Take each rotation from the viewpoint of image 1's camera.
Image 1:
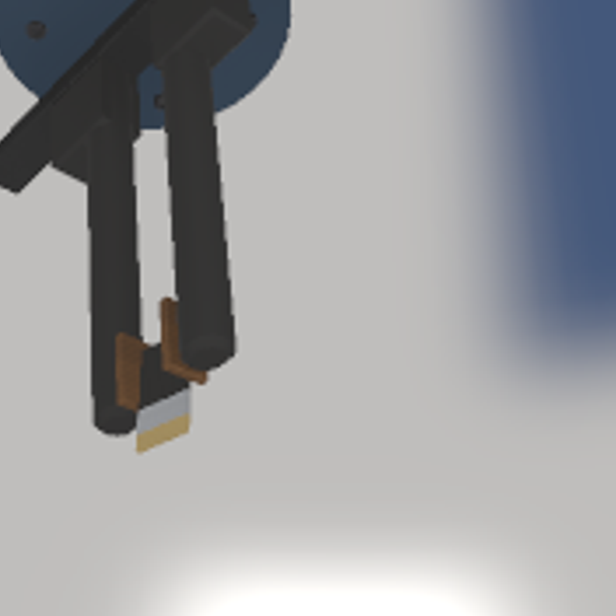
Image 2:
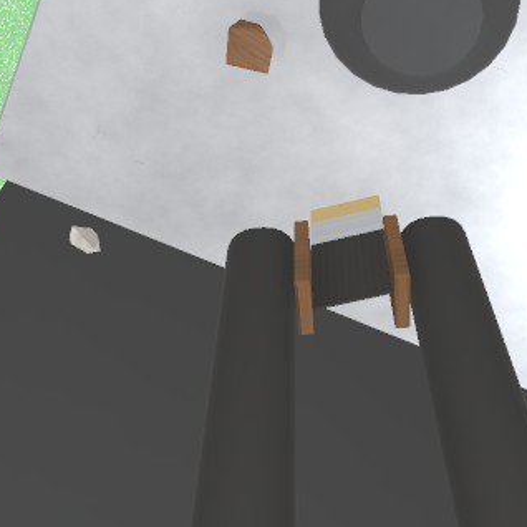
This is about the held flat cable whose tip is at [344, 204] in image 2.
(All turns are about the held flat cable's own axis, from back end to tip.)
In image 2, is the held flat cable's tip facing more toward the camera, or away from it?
away
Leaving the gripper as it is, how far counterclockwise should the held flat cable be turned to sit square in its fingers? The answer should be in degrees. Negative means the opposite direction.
13
